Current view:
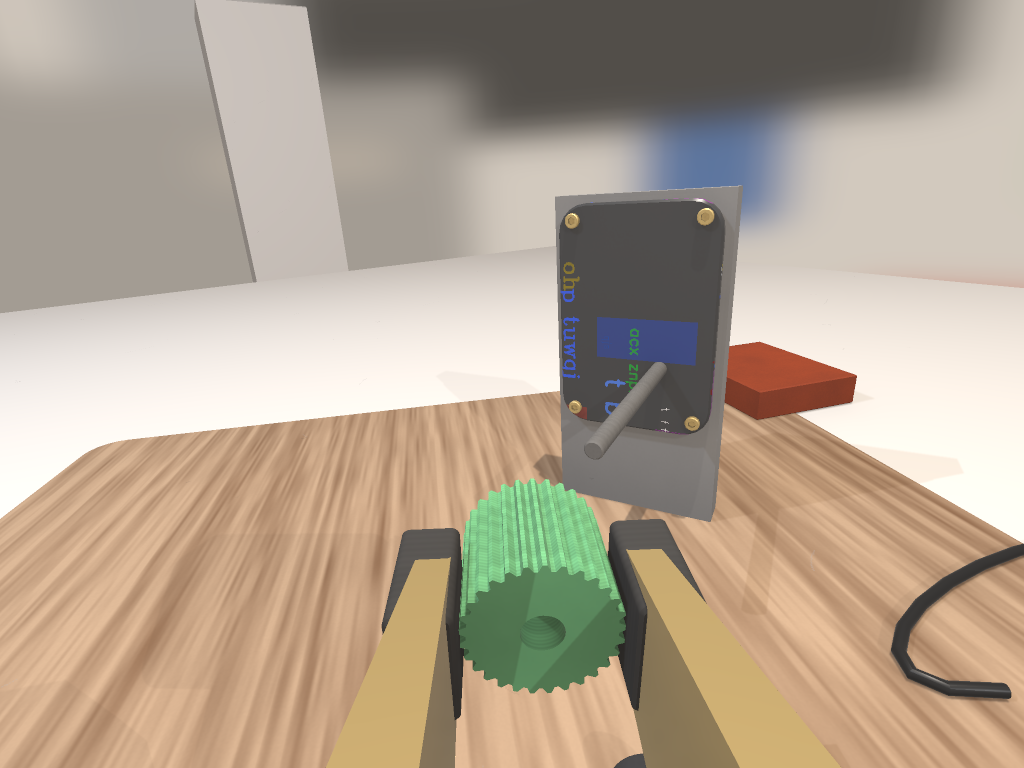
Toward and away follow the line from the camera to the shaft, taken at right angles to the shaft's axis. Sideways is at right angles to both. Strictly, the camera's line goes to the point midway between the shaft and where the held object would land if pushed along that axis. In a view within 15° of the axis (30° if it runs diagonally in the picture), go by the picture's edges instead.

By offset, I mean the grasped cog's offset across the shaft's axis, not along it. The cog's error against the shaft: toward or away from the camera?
Toward
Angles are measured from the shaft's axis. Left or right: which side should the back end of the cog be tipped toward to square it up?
Left
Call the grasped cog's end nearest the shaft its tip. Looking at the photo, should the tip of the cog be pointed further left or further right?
It should be pointed further right.
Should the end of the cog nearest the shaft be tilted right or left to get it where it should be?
right
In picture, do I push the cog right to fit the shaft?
No
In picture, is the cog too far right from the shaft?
Yes
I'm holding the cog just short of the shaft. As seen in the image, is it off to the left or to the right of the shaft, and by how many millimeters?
To the right, 0.9 mm
